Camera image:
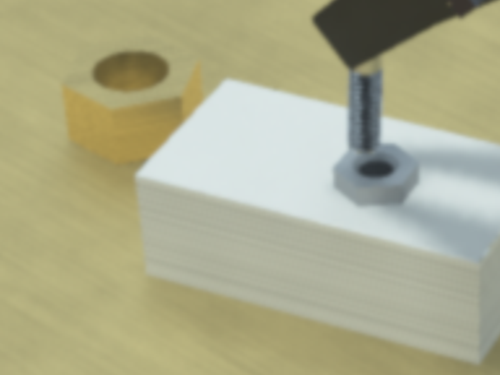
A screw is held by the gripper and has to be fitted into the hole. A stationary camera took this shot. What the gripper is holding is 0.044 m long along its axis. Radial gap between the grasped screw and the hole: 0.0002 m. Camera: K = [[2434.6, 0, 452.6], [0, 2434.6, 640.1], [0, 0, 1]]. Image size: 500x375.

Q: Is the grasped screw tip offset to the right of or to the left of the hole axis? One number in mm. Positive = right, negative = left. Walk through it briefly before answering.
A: Tip at (364, 145), hole at (376, 165)
Gap along the axis ≈ 6.5 mm
Pushed straight in, it lands at (365, 169)
Its miss has a component of 11.1 px left
Scale that way ≈ 4.26 px/mm
Offset = 11.1 / 4.26 = 2.6 mm
Answer: -2.6
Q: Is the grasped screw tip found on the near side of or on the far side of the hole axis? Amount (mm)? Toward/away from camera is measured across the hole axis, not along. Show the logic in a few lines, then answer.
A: Tip at (364, 145), hole at (376, 165)
Gap along the axis ≈ 6.5 mm
Pushed straight in, it lands at (365, 169)
Its miss has a component of 3.7 px to the near side
Scale that way ≈ 2.39 px/mm
Offset = 3.7 / 2.39 = 1.5 mm
Answer: Near side, 1.5 mm
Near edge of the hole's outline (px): (376, 175)
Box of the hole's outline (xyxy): [358, 155, 393, 175]
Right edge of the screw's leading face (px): (380, 145)
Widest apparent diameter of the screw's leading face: 33 px
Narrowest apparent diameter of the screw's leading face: 19 px
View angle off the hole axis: 57°
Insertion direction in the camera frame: [0.00, 0.71, 0.70]
